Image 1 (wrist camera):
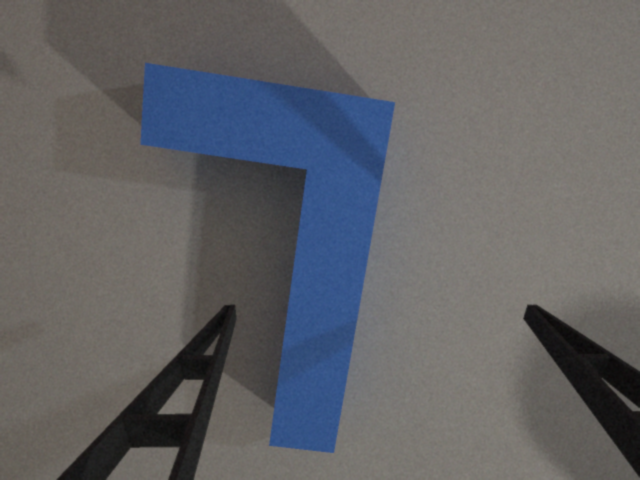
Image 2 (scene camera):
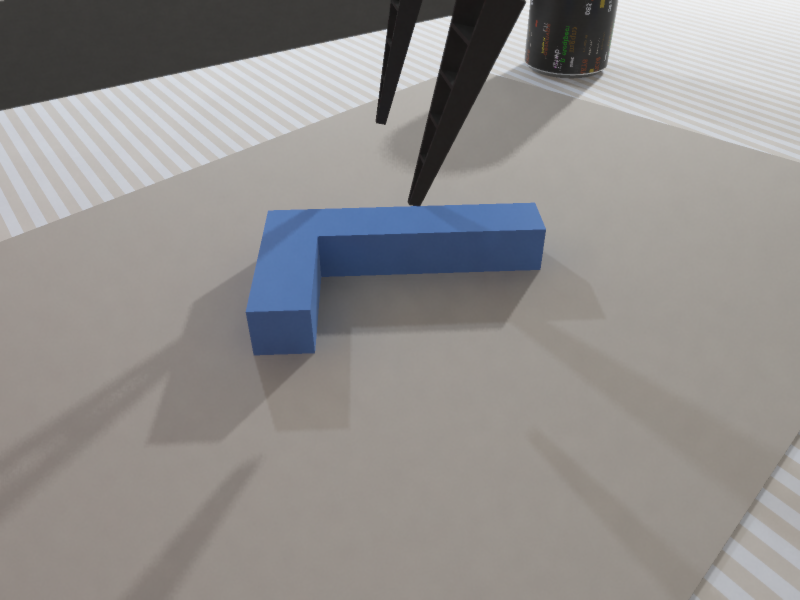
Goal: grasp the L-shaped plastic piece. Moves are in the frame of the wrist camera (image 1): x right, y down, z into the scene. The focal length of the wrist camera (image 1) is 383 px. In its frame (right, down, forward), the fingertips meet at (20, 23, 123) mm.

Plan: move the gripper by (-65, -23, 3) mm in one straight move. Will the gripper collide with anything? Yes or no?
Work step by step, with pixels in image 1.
Path of the gripper's tip: (381, 311) to (180, 240)
Height above the table: 51 mm to 43 mm
Nothing is in the way.
Answer: No
